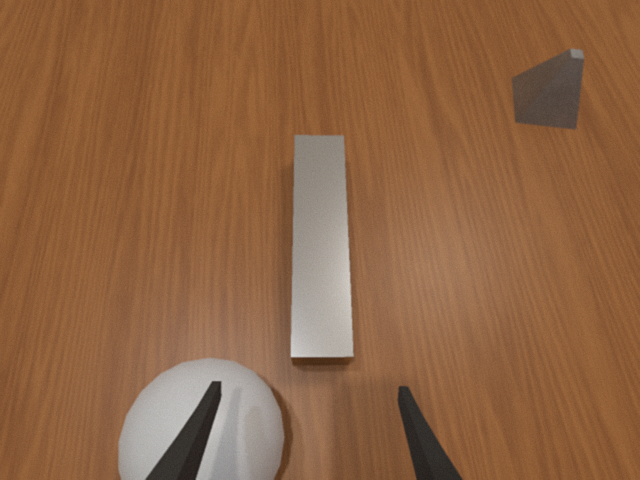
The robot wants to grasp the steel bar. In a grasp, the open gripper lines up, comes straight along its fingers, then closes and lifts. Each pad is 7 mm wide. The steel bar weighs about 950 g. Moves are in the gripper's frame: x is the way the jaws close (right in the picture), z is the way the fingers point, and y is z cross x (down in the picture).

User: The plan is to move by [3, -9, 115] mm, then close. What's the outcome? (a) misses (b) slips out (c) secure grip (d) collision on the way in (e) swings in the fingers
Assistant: c

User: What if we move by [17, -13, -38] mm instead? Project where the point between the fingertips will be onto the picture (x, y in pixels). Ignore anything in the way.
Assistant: [375, 439]

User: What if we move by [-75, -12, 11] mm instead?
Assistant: [103, 337]

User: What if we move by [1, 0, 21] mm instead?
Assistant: [312, 359]

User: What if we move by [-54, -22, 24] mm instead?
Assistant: [172, 297]

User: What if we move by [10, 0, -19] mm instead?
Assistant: [340, 428]

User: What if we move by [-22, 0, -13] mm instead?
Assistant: [240, 413]

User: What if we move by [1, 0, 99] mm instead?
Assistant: [314, 285]

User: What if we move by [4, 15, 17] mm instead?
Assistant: [320, 398]
